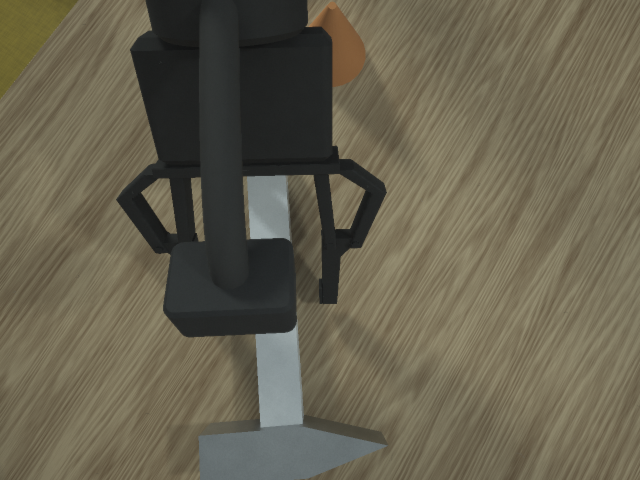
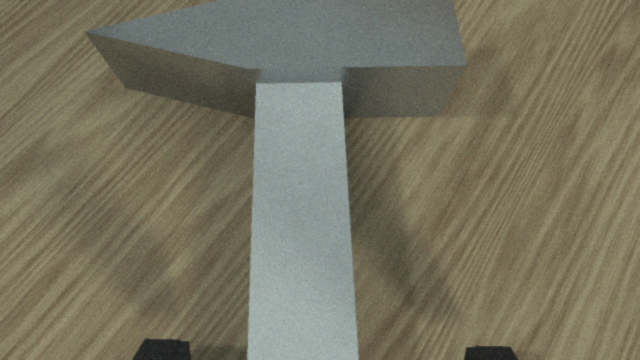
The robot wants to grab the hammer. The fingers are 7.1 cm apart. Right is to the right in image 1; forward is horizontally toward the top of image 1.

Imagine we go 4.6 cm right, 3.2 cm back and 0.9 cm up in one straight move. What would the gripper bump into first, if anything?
The hammer
